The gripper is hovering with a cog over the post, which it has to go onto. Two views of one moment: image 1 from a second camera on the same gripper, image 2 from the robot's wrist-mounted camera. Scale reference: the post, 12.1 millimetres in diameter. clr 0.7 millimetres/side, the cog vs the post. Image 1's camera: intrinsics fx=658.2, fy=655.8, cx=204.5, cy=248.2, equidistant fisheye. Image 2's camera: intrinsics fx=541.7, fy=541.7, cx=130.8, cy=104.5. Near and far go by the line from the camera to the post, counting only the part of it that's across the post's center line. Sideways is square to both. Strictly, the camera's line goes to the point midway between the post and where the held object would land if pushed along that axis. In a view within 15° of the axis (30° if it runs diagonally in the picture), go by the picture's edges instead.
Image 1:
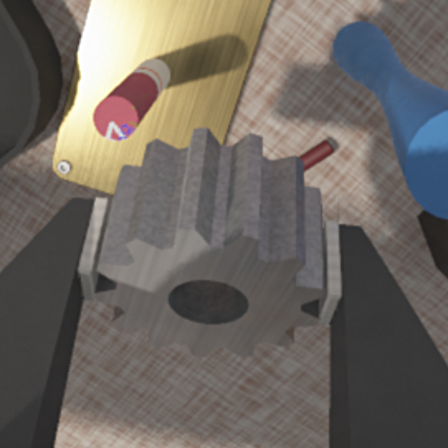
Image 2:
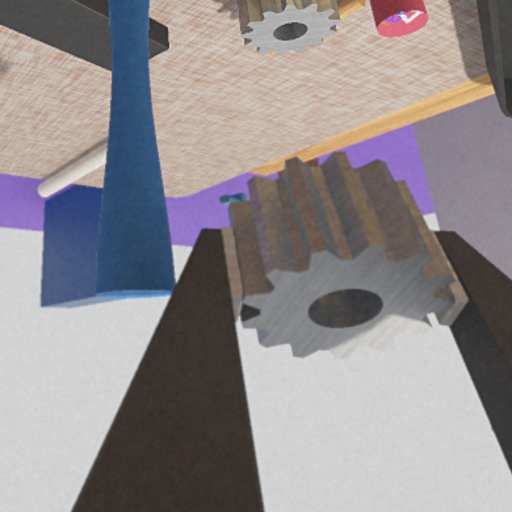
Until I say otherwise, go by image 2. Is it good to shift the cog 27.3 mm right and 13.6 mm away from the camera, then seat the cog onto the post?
No. Tilt the cog's rear end 9° left and 25° away from the camera, pivoting on its leading end. Then make that move, and push it straight on.
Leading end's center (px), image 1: [218, 204]
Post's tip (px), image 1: [115, 118]
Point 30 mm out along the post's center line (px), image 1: [85, 153]
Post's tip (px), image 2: [402, 24]
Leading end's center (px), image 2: [315, 215]
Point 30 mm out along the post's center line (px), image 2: [432, 133]
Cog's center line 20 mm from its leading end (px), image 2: [341, 299]
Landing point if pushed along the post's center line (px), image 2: [284, 25]
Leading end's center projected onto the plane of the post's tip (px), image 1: [231, 133]

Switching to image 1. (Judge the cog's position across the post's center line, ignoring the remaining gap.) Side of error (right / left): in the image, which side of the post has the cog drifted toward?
Right

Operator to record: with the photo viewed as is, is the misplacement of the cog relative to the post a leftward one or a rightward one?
Rightward
